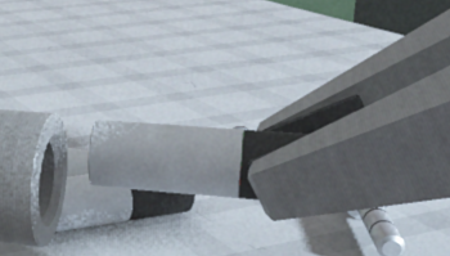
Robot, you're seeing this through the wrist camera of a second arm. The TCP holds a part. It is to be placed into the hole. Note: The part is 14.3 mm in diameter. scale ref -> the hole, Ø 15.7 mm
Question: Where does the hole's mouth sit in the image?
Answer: (51, 180)

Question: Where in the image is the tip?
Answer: (93, 152)

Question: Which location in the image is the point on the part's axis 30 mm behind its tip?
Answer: (236, 163)

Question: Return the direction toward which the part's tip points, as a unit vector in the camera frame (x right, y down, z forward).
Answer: [-0.96, -0.07, 0.28]

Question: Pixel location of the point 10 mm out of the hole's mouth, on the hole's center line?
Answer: (100, 185)

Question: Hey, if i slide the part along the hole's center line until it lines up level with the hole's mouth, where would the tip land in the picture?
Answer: (72, 150)

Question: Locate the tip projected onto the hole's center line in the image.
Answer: (74, 182)

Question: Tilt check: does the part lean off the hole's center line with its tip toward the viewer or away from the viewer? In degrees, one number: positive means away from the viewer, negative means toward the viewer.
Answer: -2

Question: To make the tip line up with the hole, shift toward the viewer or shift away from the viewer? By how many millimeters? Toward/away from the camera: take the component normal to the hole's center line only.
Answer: toward, 16 mm

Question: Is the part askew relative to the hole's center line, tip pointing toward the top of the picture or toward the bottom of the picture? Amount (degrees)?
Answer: down, 1°

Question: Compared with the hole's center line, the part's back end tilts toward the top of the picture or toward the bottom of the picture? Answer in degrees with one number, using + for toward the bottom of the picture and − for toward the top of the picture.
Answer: -1
